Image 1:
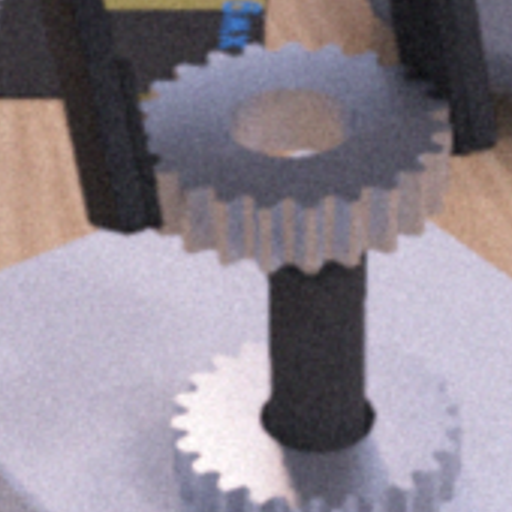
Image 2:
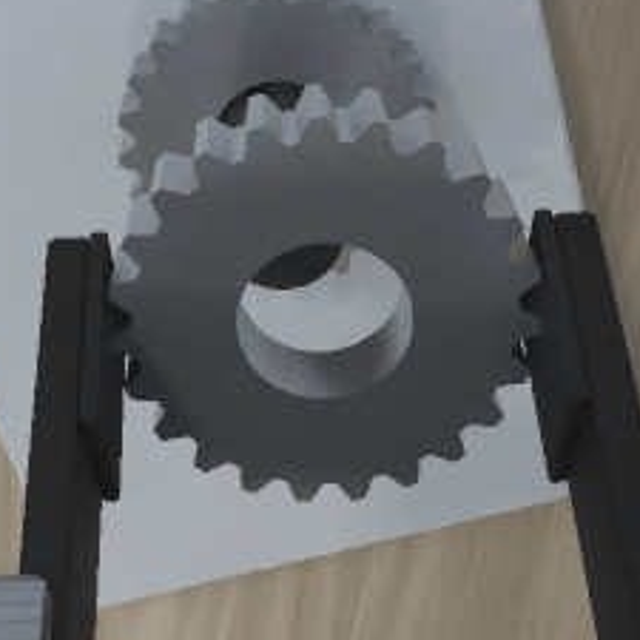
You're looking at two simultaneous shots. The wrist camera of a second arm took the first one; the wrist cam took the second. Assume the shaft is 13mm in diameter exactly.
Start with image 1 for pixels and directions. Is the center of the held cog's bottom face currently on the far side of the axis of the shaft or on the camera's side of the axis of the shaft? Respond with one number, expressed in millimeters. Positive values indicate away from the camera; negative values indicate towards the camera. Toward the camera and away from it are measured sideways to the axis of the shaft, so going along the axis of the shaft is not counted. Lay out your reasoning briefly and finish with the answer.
Image 1: leading end at [291, 183], shaft at [316, 250]
Image 2: leading end at [320, 279], shaft at [282, 234]
Let g be the gap along the axis, d the offset away from image 1's camera, and s the offset to the right in image 1
s ≈ -3.2 mm
In image 1 it looks 8.3 mm out along the axis: 0.83 g + 0.56 d = 8.3
In image 2 it looks 4.5 mm out along the axis: 0.41 g + 0.84 d - 0.35 s = 4.5
Solving: g = 10.9 mm, d = -1.3 mm
Answer: -1.3
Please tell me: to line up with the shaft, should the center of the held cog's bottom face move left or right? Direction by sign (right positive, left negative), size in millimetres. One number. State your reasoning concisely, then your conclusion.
Leading end at [291, 183], shaft at [316, 250]
Gap along the axis ≈ 10.9 mm
Pushed straight on, it lands at [292, 257]
Its miss has a component of 24.7 px left
Scale that way ≈ 7.78 px/mm
Offset = 24.7 / 7.78 = 3.2 mm
Answer: 3.2
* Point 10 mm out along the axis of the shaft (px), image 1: [316, 184]
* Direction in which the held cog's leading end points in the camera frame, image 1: [0.01, 0.75, 0.67]
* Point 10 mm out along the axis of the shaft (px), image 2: [284, 276]
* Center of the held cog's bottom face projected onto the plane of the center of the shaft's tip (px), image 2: [315, 232]
